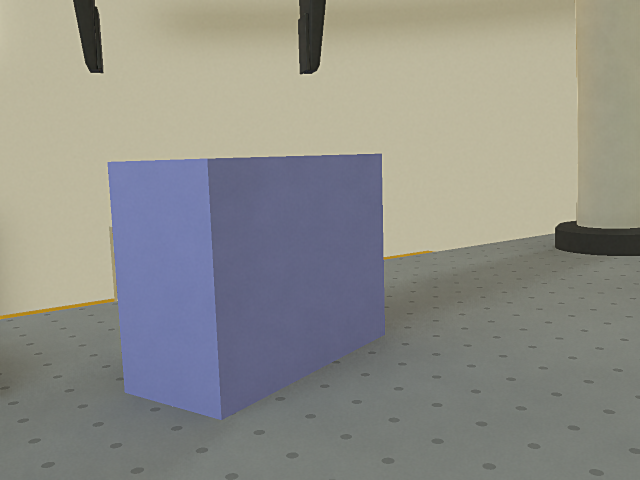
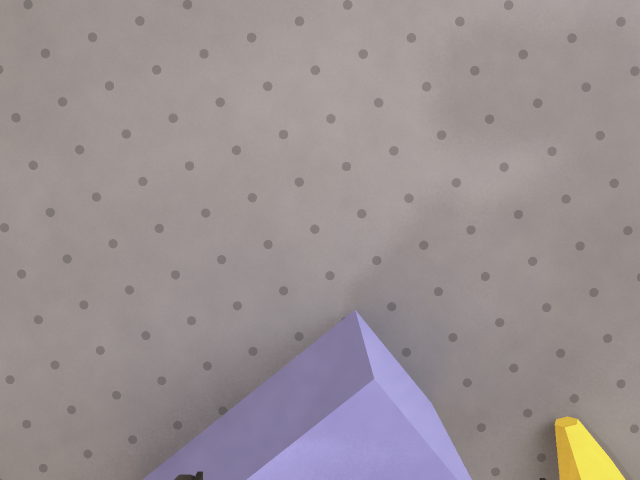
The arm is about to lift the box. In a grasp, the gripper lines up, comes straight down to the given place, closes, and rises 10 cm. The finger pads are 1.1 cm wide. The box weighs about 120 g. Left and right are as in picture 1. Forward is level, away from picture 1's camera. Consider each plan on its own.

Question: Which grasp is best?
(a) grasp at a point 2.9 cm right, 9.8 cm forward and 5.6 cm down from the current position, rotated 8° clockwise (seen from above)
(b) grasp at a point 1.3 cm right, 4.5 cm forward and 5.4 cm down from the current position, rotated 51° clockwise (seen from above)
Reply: (b)

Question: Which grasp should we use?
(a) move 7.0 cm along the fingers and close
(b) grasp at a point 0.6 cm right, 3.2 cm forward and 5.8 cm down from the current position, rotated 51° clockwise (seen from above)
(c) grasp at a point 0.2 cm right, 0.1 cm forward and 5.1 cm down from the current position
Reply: (b)

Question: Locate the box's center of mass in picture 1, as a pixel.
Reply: [266, 260]

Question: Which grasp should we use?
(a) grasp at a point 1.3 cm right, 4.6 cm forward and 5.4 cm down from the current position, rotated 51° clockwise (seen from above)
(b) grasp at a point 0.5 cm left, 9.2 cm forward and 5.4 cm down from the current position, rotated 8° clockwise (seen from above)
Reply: (a)

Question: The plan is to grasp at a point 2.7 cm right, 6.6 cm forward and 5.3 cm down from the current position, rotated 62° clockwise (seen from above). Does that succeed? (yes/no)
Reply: yes

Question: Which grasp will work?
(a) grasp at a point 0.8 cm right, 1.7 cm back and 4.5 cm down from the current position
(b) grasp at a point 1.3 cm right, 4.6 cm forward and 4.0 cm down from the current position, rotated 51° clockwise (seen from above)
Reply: (b)

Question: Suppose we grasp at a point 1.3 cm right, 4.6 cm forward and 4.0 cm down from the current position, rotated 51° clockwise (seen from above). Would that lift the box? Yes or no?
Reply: Yes

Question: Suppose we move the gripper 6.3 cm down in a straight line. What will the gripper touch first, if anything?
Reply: Nothing
